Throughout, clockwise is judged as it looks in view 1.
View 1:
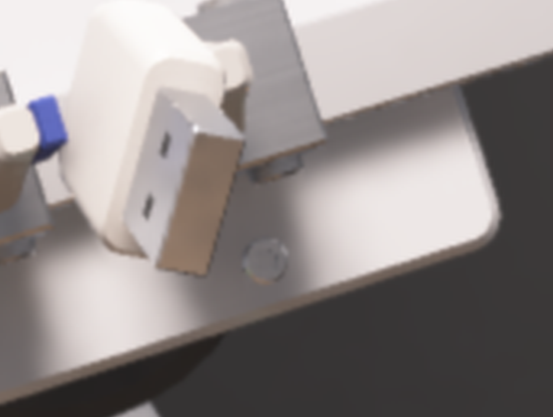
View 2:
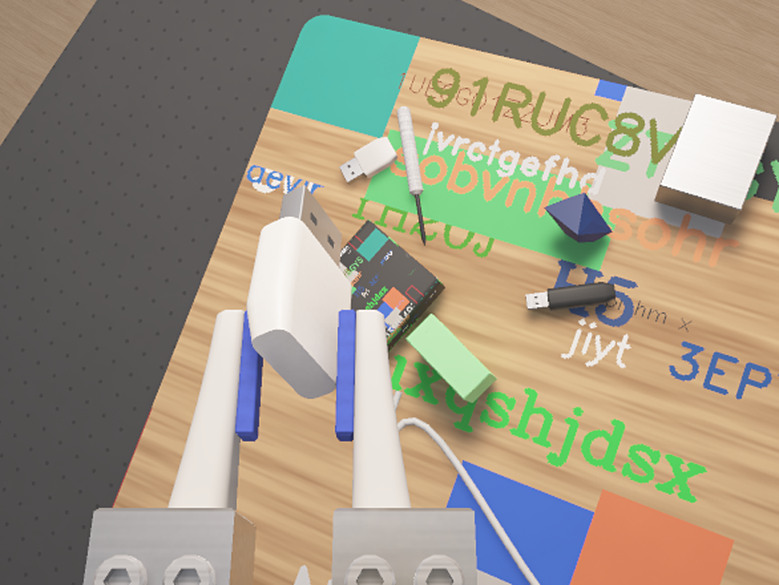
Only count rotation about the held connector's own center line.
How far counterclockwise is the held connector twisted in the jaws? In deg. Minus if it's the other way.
-29

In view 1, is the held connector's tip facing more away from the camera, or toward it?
toward

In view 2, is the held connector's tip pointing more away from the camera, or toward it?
away
